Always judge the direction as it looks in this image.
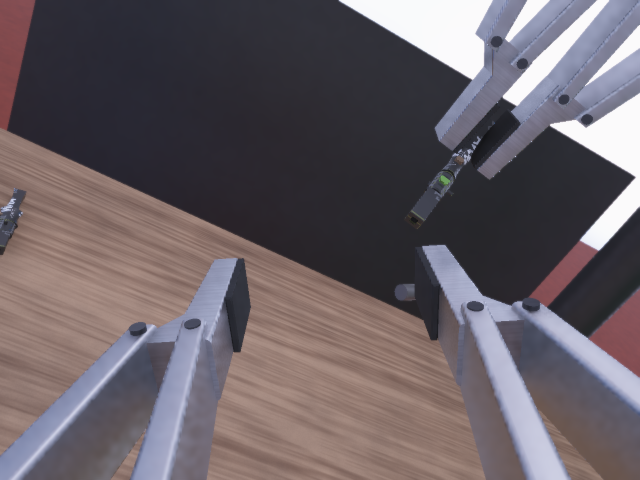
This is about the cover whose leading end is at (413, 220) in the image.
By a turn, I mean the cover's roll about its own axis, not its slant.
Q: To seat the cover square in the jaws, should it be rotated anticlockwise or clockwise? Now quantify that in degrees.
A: Clockwise, 15.1°
